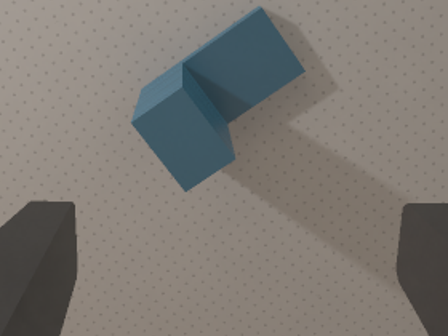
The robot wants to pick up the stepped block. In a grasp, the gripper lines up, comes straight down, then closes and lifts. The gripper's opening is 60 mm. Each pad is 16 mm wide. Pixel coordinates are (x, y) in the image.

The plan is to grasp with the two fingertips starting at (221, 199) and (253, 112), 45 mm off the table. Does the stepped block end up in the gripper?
No.
